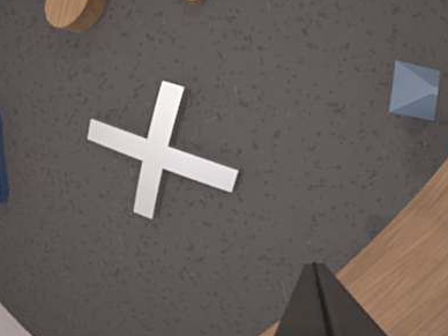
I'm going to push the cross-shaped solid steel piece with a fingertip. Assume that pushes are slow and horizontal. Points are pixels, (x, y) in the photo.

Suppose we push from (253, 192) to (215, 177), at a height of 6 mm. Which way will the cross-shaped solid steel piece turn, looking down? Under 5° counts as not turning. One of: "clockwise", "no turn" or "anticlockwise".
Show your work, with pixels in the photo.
In the photo, it goes mostly left.
The center of mass is at (157, 152).
The push's line passes through the center of mass.
Pushing left, through the center of mass, slides it with almost no turn.
Answer: no turn
